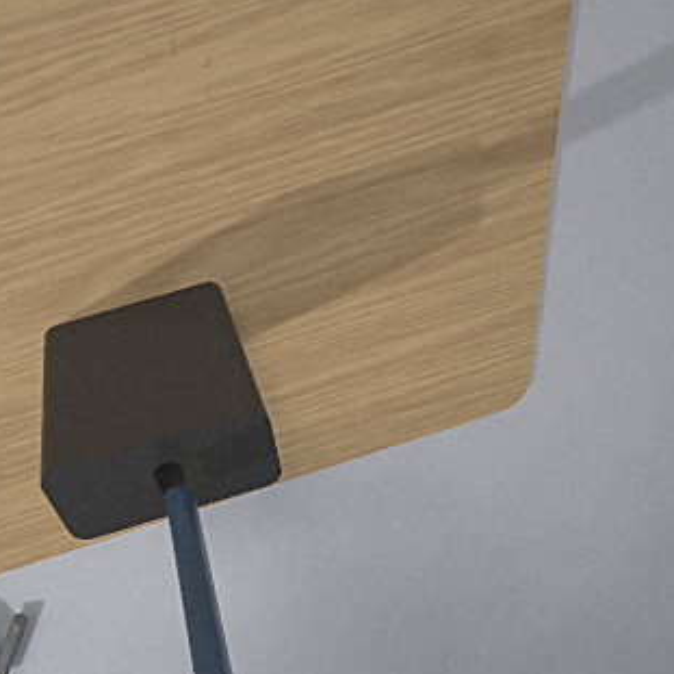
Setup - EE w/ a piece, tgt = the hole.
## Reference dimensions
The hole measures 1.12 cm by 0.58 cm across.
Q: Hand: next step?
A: Twist the piece 3° clockwise, as seen from its tail end. Move the piece 1.3 mm left. Then guide it straight in.
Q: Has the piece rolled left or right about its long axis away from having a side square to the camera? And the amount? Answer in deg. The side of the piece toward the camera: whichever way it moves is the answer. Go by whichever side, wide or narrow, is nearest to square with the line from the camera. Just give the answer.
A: 10° left
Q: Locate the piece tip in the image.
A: (181, 502)
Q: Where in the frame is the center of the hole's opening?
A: (171, 480)
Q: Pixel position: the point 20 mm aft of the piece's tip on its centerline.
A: (197, 587)
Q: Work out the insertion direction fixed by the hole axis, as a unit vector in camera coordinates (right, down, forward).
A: [-0.21, -0.62, 0.76]
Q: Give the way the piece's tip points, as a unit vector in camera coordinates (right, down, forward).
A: [-0.21, -0.62, 0.76]
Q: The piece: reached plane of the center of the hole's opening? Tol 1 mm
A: no
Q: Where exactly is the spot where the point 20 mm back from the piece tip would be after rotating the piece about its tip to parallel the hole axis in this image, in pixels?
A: (197, 587)
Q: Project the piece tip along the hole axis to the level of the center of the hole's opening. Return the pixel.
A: (177, 480)
